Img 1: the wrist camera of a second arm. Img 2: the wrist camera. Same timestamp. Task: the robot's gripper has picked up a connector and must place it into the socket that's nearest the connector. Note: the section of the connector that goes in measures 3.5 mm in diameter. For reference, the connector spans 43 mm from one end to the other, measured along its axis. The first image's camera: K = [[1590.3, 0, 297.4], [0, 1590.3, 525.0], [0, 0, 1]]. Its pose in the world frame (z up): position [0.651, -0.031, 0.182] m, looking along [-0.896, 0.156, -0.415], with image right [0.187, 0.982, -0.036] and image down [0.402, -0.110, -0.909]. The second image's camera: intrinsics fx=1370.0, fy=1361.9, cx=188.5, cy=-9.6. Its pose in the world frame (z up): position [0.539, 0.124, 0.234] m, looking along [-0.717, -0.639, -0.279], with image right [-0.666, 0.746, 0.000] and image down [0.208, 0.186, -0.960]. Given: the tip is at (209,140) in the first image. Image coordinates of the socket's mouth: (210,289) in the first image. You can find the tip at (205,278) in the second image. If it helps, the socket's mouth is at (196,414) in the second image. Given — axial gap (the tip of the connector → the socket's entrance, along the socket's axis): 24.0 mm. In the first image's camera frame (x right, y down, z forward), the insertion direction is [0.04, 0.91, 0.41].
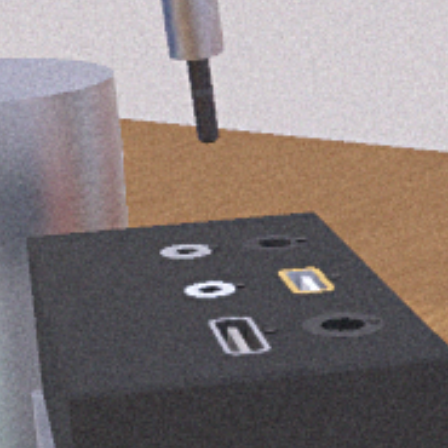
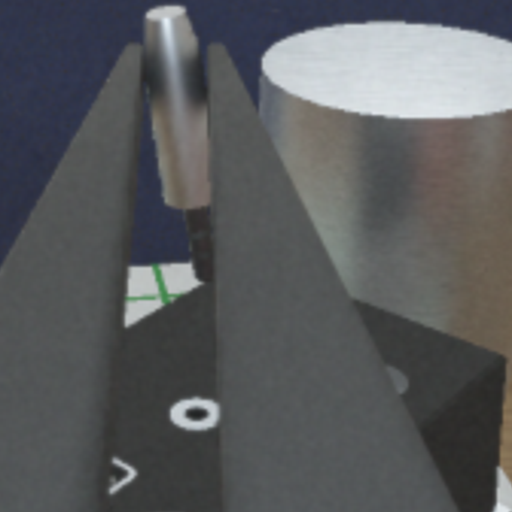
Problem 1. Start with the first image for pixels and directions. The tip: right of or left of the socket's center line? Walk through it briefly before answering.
Tip at (209,140), socket at (210,289)
Gap along the axis ≈ 24.0 mm
Pushed straight in, it lands at (217,288)
Its miss has a component of 7.5 px right
Scale that way ≈ 6.08 px/mm
Offset = 7.5 / 6.08 = 1.2 mm
=> Right
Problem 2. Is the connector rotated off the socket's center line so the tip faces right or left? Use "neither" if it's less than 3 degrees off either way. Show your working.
Tip at (209,140)
20 mm back along its center line: (191,13)
If it were straight, that would be at (201,9)
The difference has a component of 10.2 px left
At about 6.55 px/mm, that's 10.2 / 6.55 = 1.6 mm
Its tail end leans asin(1.6 / 20) = 5° that way, so its tip points right
=> Right
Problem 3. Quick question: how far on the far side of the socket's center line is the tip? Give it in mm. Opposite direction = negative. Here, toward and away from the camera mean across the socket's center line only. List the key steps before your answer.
The first image: tip at (209,140), socket at (210,289)
The second image: tip at (205,278), socket at (196,414)
Let g be the gap along the axis, d the offset away from the first image's camera, and s the offset to the right in the first image
s ≈ 1.2 mm
In the first image it looks 23.3 mm out along the axis: 0.96 g + 0.27 d = 23.3
In the second image it looks 1.4 mm across the axis (right is positive): 0.75 d + 0.66 s = 1.4
Solving: g = 24.0 mm, d = 0.8 mm
=> 0.8
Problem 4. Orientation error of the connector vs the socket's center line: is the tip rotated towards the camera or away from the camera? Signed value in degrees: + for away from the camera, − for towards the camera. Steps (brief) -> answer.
If it were straight, the connector would be seen about 79° from end-on
It's seen about 73° from end-on
Its tail end leans 79 - 73 = 6° towards the camera, so its tip points away from the camera
=> 6
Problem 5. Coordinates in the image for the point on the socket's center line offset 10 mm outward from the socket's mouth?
(206,229)
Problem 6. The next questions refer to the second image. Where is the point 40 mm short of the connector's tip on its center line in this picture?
(168,32)
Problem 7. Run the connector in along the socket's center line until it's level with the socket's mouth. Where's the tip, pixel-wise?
(205,415)
